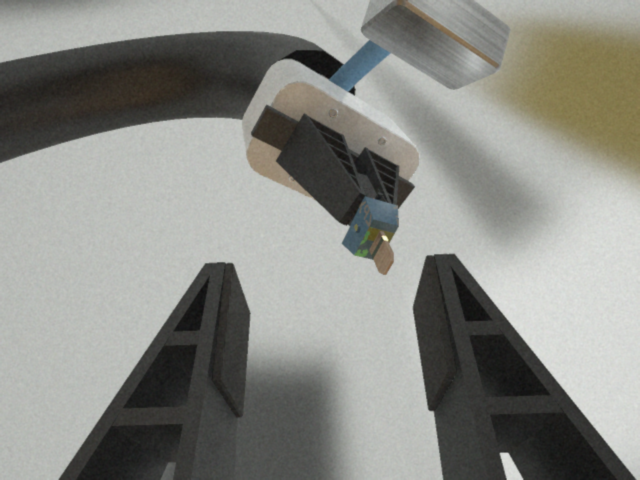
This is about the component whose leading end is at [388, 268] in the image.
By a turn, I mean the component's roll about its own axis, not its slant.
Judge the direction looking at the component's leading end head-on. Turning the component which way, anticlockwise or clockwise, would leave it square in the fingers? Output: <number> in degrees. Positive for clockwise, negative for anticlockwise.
10
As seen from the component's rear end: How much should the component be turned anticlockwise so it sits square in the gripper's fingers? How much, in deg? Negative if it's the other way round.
10
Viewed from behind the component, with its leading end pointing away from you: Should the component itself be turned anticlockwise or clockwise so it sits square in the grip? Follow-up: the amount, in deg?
Anticlockwise, 10 degrees
